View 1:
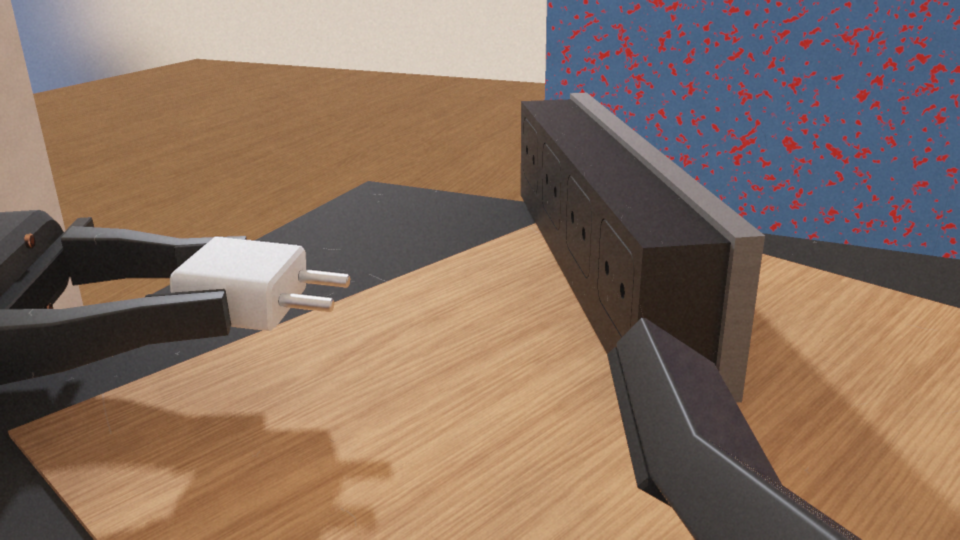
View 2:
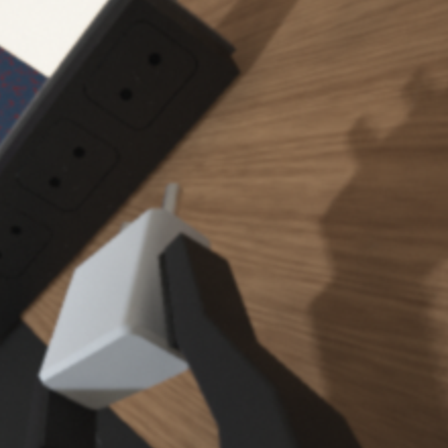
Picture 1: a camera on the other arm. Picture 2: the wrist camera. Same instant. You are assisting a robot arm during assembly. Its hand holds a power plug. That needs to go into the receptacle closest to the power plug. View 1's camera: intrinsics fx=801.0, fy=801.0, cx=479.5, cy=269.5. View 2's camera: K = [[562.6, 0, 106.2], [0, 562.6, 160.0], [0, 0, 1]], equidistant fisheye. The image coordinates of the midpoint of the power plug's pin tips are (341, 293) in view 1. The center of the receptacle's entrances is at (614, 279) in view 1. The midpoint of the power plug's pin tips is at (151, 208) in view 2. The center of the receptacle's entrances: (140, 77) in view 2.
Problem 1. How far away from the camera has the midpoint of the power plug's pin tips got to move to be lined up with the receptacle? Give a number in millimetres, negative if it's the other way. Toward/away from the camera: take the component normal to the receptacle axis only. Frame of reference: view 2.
1
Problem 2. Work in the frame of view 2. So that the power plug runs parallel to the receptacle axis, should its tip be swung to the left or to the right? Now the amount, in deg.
13° left
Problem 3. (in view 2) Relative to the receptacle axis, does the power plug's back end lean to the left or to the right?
left
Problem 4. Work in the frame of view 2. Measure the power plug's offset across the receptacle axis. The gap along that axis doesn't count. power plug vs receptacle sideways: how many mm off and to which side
1 mm, left
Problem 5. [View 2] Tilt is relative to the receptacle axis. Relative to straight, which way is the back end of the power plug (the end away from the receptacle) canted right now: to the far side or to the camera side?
Far side
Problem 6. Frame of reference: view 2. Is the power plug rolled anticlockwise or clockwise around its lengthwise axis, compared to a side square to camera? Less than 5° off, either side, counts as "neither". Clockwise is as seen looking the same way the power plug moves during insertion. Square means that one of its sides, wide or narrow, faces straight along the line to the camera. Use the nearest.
clockwise
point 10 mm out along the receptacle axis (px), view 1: (585, 280)
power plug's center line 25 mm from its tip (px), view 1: (267, 284)
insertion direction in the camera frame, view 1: [0.99, -0.06, 0.11]
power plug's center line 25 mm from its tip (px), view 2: (133, 282)
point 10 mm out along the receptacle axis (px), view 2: (141, 86)
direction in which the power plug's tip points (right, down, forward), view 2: [0.21, -0.61, 0.76]
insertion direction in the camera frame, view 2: [0.01, -0.50, 0.87]
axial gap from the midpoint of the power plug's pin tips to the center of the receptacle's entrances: 92 mm
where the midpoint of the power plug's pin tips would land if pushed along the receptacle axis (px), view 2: (137, 76)
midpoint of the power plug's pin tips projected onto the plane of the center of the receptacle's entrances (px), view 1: (614, 275)
